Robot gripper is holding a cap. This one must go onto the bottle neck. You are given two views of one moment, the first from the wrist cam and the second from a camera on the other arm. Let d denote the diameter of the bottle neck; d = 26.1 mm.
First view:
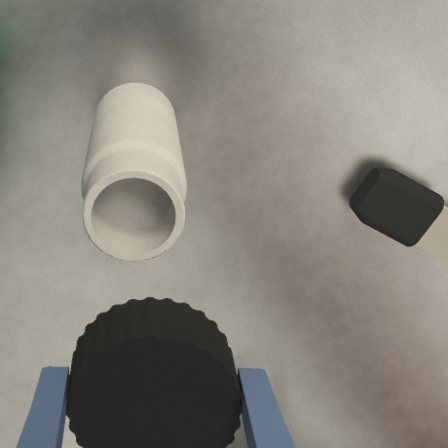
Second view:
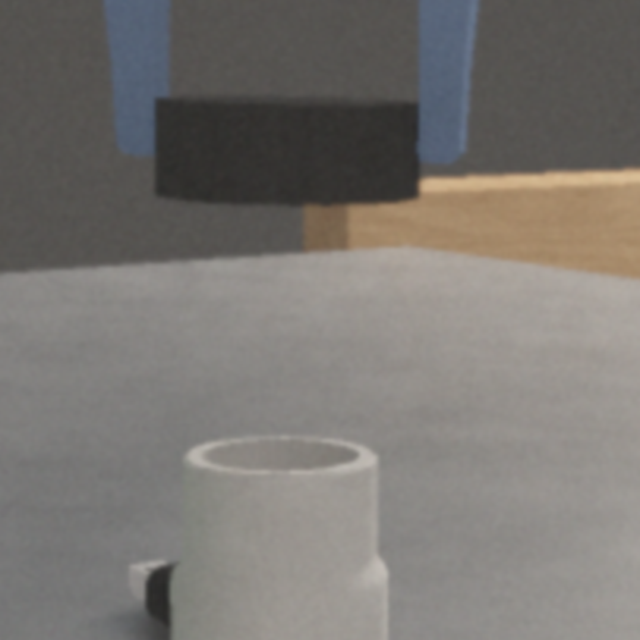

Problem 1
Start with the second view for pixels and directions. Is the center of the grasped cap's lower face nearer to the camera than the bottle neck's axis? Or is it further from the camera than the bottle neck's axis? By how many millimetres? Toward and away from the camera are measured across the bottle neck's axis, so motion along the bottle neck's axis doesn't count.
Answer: Nearer, 15.6 mm

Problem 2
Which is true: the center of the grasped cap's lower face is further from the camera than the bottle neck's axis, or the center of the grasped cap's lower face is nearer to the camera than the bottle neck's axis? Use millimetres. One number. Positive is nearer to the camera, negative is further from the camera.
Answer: 15.6

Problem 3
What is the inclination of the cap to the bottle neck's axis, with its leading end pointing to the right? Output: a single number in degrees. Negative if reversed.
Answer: 0

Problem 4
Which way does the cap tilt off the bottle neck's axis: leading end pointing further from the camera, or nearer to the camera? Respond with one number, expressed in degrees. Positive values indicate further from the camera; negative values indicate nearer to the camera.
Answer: 0

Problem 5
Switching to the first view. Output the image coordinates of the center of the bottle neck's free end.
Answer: (133, 216)

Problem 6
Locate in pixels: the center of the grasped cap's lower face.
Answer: (152, 367)

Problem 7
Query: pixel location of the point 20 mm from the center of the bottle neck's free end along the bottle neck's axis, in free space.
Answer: (132, 259)

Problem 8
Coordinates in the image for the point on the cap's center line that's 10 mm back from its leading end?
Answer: (153, 403)

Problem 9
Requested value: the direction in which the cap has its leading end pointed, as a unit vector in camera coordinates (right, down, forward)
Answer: [0.02, -0.28, 0.96]

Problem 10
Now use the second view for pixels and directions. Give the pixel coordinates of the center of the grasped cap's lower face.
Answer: (288, 195)

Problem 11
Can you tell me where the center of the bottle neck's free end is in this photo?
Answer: (280, 454)

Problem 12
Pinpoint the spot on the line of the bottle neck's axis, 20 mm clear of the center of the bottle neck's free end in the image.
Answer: (281, 308)

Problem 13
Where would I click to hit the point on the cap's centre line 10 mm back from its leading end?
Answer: (288, 115)

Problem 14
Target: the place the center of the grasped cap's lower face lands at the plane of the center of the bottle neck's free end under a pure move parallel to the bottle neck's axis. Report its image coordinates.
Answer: (287, 479)

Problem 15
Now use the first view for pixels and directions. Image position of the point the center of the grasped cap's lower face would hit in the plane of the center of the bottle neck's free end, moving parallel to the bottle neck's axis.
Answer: (149, 269)
